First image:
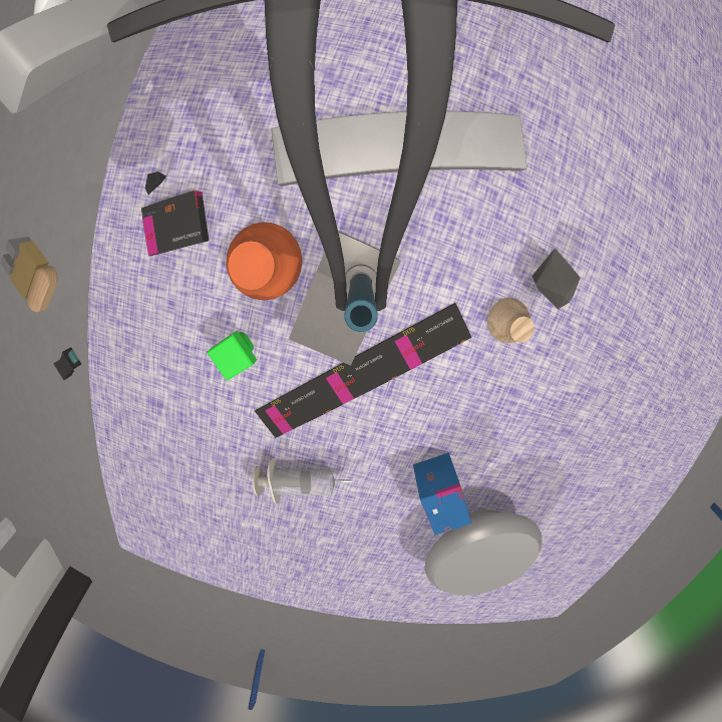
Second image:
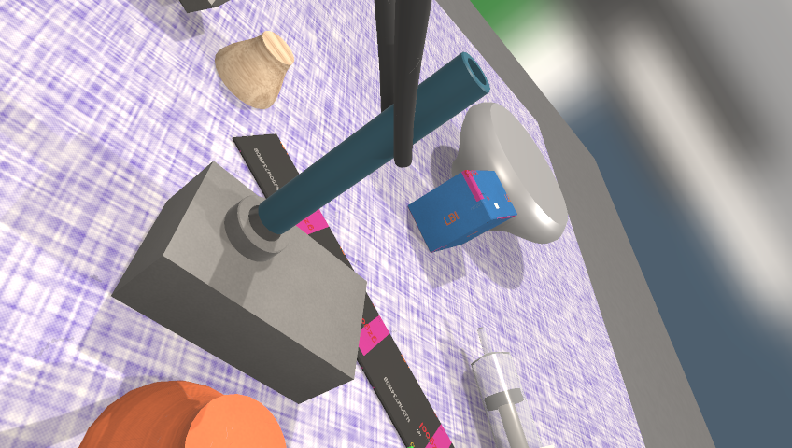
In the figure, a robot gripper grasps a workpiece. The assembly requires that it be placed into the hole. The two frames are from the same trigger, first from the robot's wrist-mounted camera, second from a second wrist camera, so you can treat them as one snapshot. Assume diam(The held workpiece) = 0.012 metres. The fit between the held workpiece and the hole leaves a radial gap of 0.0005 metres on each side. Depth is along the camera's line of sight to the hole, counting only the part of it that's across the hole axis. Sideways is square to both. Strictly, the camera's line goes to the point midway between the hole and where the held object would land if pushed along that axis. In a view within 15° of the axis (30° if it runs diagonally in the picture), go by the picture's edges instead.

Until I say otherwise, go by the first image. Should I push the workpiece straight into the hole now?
Yes. It's lined up and straight, so push it straight in.
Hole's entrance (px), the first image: (360, 282)
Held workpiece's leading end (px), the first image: (360, 283)
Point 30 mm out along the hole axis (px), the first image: (360, 291)
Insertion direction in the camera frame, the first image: [0.00, -0.36, 0.93]
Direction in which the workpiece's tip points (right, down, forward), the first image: [0.00, -0.36, 0.93]
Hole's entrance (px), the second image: (265, 223)
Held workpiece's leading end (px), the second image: (273, 217)
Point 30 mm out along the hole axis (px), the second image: (330, 176)
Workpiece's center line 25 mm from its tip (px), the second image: (328, 178)
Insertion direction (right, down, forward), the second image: [-0.75, 0.46, 0.47]
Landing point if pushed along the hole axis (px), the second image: (265, 223)
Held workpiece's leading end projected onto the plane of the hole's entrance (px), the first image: (360, 282)
